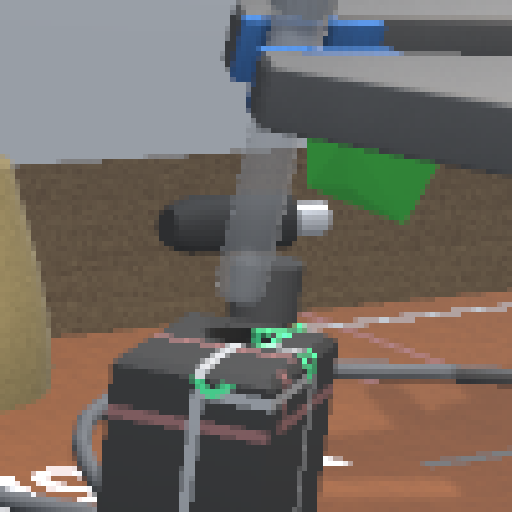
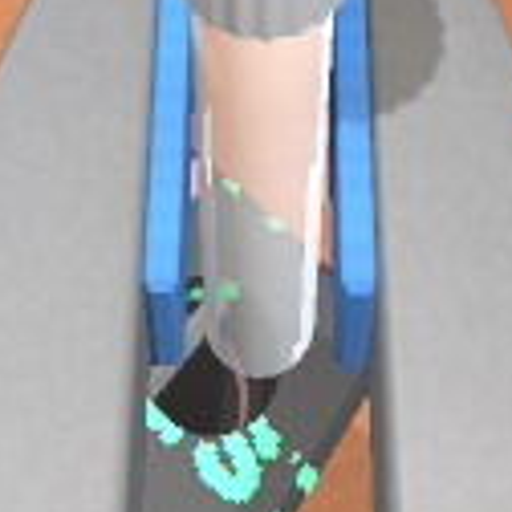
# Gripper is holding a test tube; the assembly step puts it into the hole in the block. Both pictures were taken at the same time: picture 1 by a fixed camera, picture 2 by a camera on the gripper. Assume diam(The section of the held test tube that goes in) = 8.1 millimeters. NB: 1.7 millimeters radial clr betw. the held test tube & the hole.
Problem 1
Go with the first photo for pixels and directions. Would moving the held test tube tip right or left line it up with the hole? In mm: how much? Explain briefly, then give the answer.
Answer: Tip at [239, 292], hole at [238, 335]
Gap along the axis ≈ 6.7 mm
Pushed straight in, it lands at [234, 332]
Its miss has a component of 4.1 px left
Scale that way ≈ 6.15 px/mm
Offset = 4.1 / 6.15 = 0.7 mm
Final answer: right, 0.7 mm

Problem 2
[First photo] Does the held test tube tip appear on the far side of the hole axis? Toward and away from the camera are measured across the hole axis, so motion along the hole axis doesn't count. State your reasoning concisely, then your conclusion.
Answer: The first photo: tip at [239, 292], hole at [238, 335]
The second photo: tip at [259, 323], hole at [208, 353]
Let g be the gap along the axis, d the offset away from the first photo's camera, and s the offset to the right in the first photo
s ≈ -0.7 mm
In the first photo it looks 6.9 mm out along the axis: 0.97 g + 0.24 d = 6.9
In the second photo it looks 1.4 mm across the axis (right is positive): 0.94 d + 0.35 s = 1.4
Solving: g = 6.7 mm, d = 1.7 mm
Final answer: yes

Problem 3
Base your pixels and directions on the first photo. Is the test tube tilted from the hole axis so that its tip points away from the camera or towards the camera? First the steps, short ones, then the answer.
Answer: If it were straight, the test tube would be seen about 77° from end-on
It's seen about 60° from end-on
Its tail end leans 77 - 60 = 17° towards the camera, so its tip points away from the camera
Final answer: away

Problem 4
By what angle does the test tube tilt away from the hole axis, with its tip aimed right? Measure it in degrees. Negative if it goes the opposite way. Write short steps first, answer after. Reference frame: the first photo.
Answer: Tip at [239, 292]
30 mm back along its center line: [276, 126]
If it were straight, that would be at [261, 105]
The difference has a component of 17.5 px right
At about 6.42 px/mm, that's 17.5 / 6.42 = 2.7 mm
Its tail end leans asin(2.7 / 30) = 5° that way, so its tip points left
Final answer: -5
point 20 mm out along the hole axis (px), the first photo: [252, 213]
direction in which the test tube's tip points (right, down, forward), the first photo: [-0.11, 0.75, 0.65]
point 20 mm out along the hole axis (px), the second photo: [294, 250]
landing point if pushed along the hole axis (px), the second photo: [231, 355]

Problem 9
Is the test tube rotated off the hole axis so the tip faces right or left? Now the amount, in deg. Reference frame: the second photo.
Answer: right, 18°

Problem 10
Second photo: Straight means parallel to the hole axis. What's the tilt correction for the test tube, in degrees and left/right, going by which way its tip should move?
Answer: 18° left
